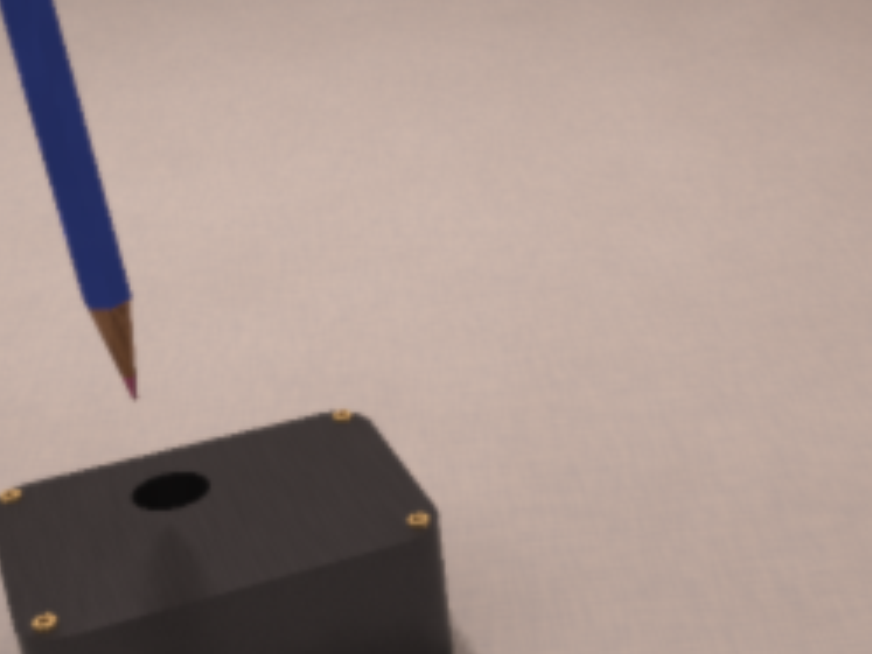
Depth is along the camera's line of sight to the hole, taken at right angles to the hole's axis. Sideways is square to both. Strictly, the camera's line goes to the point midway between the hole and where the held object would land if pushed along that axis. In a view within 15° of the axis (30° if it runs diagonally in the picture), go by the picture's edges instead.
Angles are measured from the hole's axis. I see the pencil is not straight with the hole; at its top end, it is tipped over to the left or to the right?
It is tipped to the left.

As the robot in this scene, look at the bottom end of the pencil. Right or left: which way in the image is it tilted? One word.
right

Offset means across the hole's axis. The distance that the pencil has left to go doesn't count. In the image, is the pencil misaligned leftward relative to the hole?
Yes

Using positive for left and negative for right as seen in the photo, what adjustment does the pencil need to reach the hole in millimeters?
-3 mm
